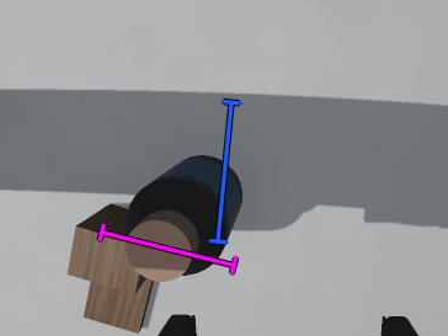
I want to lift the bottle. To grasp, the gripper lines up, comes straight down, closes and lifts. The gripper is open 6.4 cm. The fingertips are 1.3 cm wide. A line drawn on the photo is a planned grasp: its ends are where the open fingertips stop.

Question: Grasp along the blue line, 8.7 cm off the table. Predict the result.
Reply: A finger hits the bottle on the way in.
